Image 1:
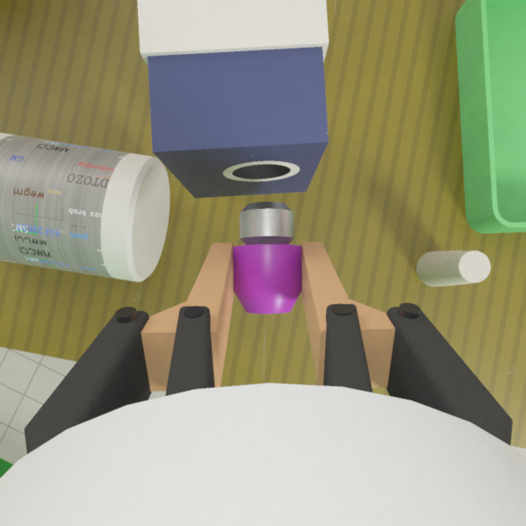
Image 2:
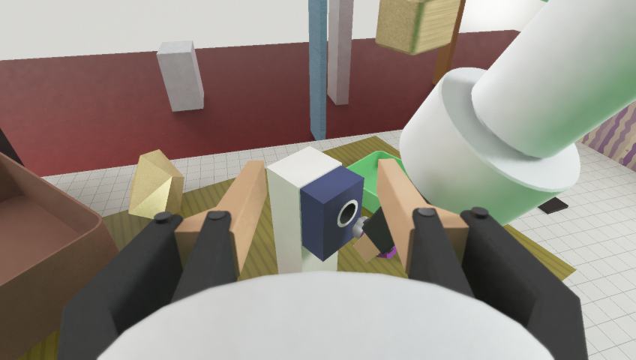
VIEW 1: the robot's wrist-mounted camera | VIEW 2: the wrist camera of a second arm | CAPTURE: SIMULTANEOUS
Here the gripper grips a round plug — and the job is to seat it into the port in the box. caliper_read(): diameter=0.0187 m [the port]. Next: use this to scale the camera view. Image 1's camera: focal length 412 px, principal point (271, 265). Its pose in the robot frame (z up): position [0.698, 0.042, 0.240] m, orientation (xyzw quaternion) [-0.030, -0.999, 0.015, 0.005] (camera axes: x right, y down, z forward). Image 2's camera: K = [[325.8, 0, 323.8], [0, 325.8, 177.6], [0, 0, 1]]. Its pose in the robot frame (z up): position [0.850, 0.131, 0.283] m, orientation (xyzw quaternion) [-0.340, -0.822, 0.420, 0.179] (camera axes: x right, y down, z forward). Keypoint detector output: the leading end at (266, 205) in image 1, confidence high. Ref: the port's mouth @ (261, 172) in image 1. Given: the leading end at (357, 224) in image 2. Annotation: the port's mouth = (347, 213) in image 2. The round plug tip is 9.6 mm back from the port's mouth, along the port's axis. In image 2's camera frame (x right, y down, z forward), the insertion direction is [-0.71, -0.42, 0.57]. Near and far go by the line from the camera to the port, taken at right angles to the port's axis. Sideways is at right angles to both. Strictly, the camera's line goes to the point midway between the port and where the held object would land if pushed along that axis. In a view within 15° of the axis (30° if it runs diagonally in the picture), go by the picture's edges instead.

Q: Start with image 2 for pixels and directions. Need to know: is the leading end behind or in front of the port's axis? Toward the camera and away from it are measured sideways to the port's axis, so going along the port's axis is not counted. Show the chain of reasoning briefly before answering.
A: Image 2: leading end at (357, 224), port at (347, 213)
Image 1: leading end at (266, 205), port at (261, 172)
Let g be the gap along the axis, d the offset away from image 2's camera, and s the offset downward in image 2
s ≈ 3.1 mm
In image 2 it looks 10.9 mm out along the axis: 0.88 g + 0.47 d = 10.9
In image 1 it looks 1.1 mm across the axis (right is positive): 0.65 d - 0.76 s = 1.1
Solving: g = 9.5 mm, d = 5.3 mm
=> Behind
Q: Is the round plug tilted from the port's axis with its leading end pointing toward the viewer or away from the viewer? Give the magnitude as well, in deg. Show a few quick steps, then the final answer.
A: If it were straight, the round plug would be seen about 64° from end-on
It's seen about 63° from end-on
Its tail end leans 64 - 63 = 1° toward the viewer, so its leading end points away from the viewer
=> Away, 1°
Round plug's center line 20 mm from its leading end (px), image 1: (267, 264)
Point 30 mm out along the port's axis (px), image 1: (267, 265)
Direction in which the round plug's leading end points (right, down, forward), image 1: [-0.01, -1.00, 0.03]
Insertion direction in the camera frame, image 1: [-0.06, -1.00, 0.03]
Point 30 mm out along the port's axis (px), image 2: (378, 232)
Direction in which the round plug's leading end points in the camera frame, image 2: [-0.68, -0.44, 0.59]
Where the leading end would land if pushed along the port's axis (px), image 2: (348, 218)
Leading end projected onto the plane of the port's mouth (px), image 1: (264, 176)
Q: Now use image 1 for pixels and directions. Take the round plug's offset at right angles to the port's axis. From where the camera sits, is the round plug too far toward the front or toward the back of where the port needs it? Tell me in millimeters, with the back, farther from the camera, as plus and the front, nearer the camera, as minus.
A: +6.0 mm
